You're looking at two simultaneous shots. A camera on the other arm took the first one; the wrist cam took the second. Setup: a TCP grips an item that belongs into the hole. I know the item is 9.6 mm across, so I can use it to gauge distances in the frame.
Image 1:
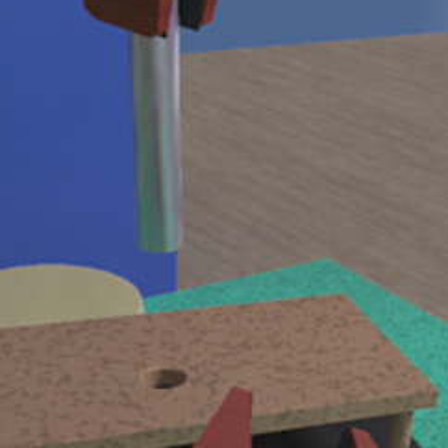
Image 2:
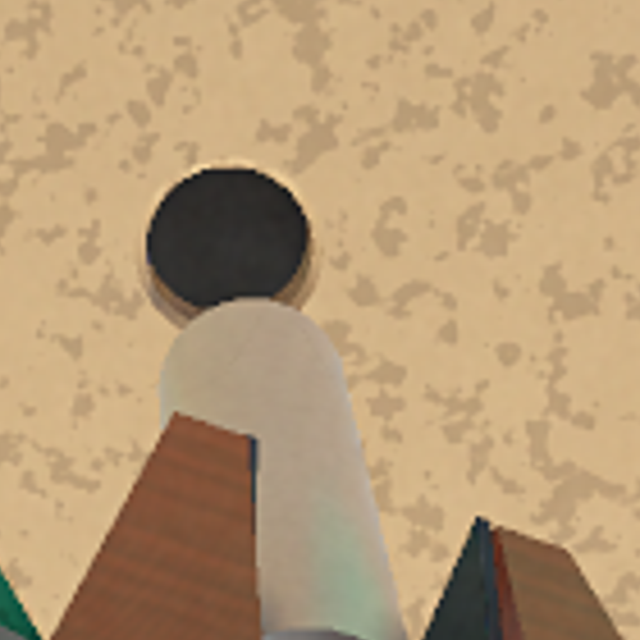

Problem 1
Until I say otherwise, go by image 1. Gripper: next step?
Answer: It's lined up and straight, so slide it straight in.

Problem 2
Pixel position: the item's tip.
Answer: (159, 244)

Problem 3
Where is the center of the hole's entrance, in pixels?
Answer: (163, 377)

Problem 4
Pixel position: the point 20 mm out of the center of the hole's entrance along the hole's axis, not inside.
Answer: (160, 295)

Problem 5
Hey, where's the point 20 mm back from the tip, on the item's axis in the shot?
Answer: (156, 147)

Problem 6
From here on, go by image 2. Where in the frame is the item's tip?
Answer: (252, 390)

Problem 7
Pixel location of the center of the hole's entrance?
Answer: (229, 250)

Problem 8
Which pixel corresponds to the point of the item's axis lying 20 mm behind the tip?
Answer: (269, 500)

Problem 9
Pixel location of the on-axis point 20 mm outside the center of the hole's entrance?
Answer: (243, 334)

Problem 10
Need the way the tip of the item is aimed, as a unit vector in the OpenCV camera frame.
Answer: [-0.05, -0.33, 0.94]

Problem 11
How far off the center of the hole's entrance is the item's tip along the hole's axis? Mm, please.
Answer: 31.6 mm

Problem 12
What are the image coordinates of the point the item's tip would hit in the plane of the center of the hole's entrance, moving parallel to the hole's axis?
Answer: (229, 250)

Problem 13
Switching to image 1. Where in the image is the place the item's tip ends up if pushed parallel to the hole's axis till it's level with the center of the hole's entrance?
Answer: (163, 377)
